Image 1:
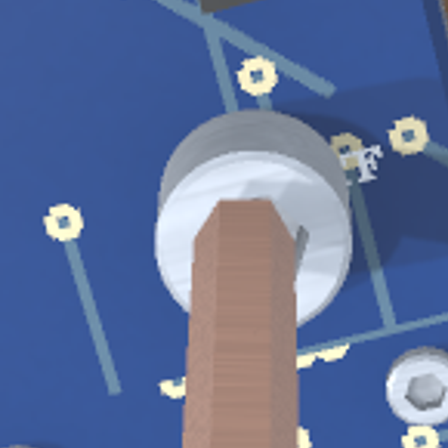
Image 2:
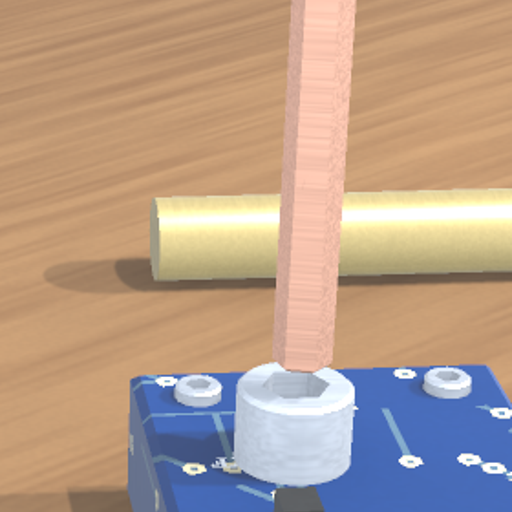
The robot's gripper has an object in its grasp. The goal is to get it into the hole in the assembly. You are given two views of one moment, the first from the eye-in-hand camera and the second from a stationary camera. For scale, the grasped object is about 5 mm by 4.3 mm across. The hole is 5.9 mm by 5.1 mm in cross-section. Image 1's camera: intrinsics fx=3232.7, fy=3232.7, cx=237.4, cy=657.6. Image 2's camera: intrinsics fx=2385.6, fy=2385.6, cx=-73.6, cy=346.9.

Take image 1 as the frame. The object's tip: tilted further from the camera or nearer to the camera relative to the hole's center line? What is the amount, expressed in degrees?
2 degrees nearer
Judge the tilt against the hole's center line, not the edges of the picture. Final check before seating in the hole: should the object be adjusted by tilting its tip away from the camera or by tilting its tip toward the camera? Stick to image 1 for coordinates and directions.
It should be adjusted by tilting its tip 2° away from the camera.
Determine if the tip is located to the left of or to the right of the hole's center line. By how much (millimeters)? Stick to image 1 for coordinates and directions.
0.5 mm left
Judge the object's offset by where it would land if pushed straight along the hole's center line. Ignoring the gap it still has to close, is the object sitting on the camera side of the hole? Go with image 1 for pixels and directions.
Yes
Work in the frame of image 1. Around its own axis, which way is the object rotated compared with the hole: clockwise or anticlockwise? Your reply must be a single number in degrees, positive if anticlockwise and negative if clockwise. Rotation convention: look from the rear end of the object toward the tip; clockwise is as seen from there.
-16
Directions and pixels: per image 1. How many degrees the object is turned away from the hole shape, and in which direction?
16° clockwise
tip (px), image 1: (244, 238)
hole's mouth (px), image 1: (253, 247)
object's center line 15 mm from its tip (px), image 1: (242, 360)
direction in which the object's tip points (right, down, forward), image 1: [0.01, -0.49, 0.87]
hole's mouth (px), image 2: (295, 384)
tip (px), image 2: (301, 363)
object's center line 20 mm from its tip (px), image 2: (315, 136)
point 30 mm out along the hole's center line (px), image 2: (315, 46)
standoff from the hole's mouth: 2.8 mm
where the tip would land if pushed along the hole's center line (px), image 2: (300, 392)
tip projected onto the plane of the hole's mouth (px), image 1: (244, 219)
